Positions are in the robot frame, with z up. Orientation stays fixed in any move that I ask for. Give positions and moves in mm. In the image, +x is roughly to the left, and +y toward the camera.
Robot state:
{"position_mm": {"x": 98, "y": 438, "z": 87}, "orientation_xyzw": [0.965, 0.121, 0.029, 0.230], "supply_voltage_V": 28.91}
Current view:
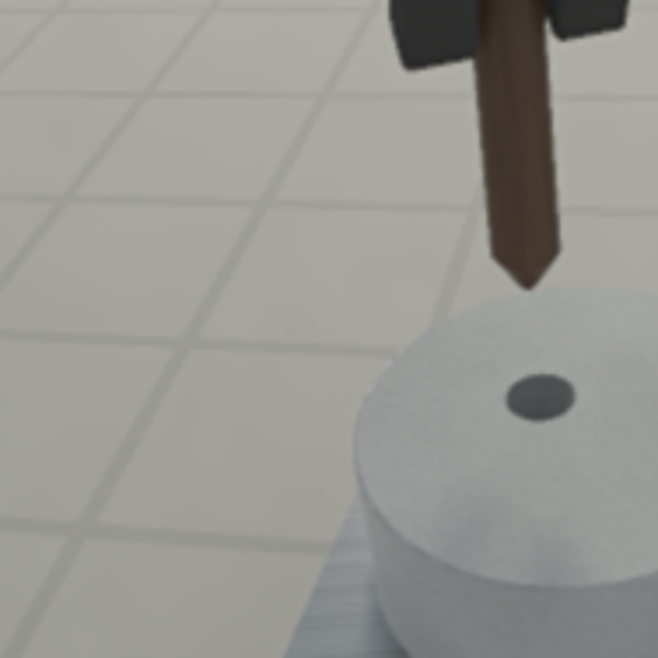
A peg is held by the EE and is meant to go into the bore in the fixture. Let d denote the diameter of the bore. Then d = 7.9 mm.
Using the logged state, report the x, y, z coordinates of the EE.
{"x": 98, "y": 438, "z": 87}

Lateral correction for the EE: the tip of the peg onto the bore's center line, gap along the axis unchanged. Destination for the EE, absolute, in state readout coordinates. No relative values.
{"x": 98, "y": 438, "z": 87}

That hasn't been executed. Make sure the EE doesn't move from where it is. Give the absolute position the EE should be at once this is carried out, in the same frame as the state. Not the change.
{"x": 98, "y": 438, "z": 87}
